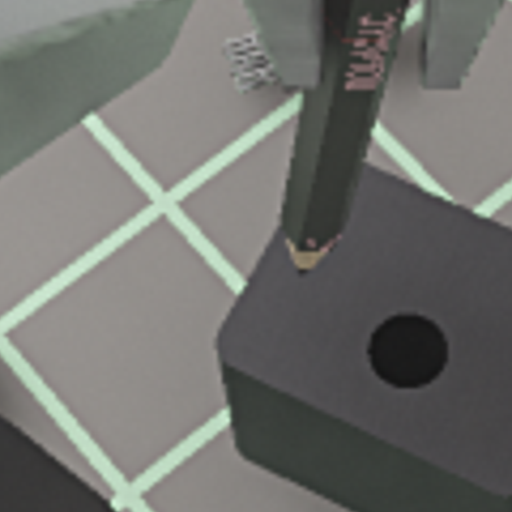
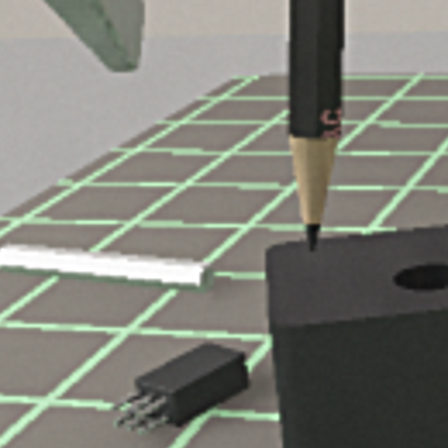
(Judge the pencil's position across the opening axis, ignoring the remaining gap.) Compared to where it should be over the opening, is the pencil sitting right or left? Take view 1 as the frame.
left

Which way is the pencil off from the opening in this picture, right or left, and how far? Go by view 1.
Left, 15.0 mm

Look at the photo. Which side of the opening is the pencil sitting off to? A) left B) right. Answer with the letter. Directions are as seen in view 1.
A

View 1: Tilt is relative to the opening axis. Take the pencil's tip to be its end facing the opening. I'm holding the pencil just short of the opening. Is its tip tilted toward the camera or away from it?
Away from the camera.

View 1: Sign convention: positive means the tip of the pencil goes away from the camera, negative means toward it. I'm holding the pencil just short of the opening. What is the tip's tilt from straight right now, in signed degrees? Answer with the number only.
3

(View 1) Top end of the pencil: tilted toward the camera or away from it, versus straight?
Toward

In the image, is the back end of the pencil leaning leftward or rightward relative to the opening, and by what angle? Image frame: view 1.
Rightward, 6°

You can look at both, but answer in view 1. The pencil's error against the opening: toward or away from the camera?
Away
